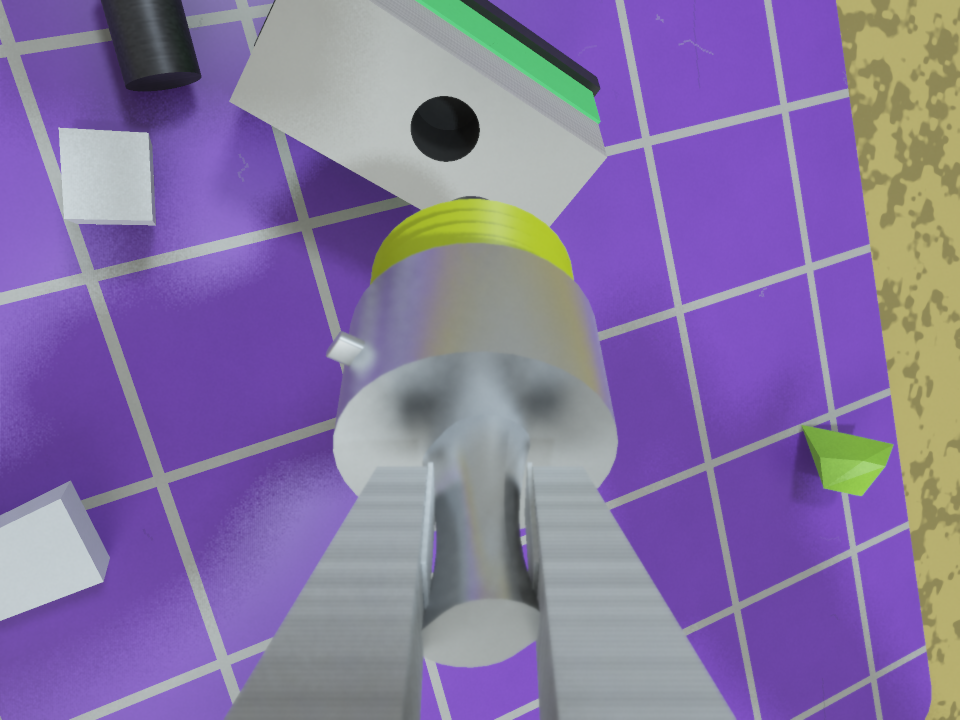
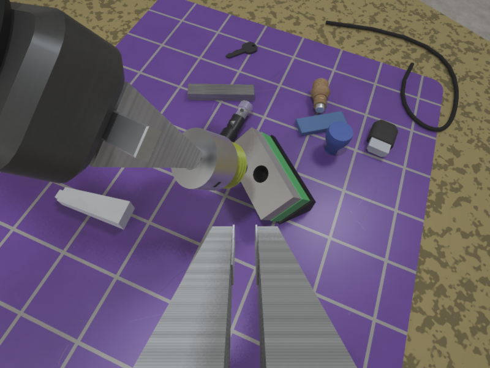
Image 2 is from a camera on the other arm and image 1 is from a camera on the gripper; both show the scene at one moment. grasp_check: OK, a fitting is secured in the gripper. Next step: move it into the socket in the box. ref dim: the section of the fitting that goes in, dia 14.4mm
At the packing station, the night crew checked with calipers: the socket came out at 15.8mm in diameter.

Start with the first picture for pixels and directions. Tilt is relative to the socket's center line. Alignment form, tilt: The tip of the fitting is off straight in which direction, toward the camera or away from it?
The tip is off straight by 3° toward the camera.
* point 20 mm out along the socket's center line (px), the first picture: (441, 171)
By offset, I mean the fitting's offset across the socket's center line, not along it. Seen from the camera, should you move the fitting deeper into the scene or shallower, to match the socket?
Deeper
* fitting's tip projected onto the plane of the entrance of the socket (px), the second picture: (266, 175)
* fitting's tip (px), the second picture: (239, 167)
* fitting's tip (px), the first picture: (471, 228)
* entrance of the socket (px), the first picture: (445, 129)
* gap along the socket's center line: 43.3 mm
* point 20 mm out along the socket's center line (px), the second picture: (249, 170)
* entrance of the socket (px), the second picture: (260, 174)
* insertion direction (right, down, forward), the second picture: [0.53, 0.12, 0.84]
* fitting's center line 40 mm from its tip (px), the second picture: (206, 161)
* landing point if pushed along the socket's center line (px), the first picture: (472, 127)
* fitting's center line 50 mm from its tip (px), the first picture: (475, 434)
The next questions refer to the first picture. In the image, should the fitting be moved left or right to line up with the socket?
Left
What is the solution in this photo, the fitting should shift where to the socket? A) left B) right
A
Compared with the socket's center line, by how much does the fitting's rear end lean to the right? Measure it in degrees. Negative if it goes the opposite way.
1
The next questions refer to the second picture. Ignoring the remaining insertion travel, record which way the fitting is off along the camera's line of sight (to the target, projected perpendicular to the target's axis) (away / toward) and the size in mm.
Toward, 6.3 mm
